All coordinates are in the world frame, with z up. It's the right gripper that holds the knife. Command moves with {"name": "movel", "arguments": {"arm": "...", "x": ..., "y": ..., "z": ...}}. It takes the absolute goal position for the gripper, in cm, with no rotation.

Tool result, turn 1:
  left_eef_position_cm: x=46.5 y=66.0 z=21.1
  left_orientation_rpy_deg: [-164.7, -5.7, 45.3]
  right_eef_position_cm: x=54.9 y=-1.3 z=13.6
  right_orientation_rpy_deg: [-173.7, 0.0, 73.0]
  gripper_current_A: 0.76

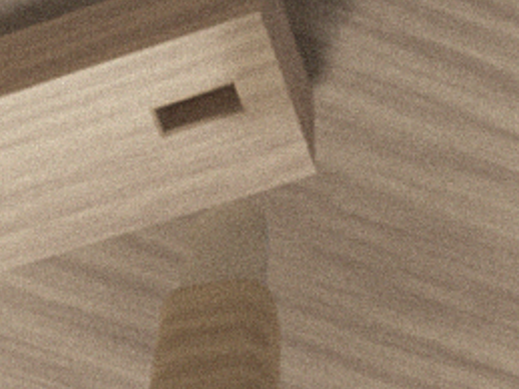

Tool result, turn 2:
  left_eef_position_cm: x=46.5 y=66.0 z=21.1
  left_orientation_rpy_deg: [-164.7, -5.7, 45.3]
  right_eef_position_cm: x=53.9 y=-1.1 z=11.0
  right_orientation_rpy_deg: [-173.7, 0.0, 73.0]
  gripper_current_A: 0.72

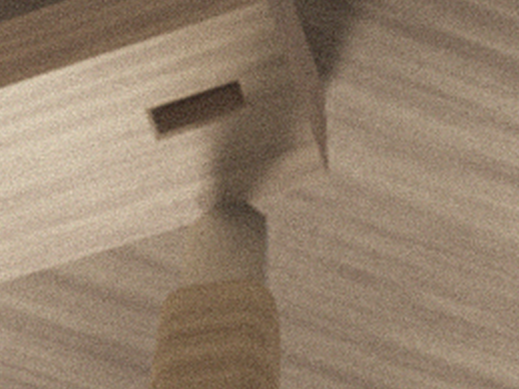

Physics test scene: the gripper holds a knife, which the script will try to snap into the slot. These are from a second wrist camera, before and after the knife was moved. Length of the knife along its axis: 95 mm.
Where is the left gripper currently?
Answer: x=46.5 y=66.0 z=21.1

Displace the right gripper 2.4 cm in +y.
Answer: {"name": "movel", "arguments": {"arm": "right", "x": 53.9, "y": 1.3, "z": 11.0}}
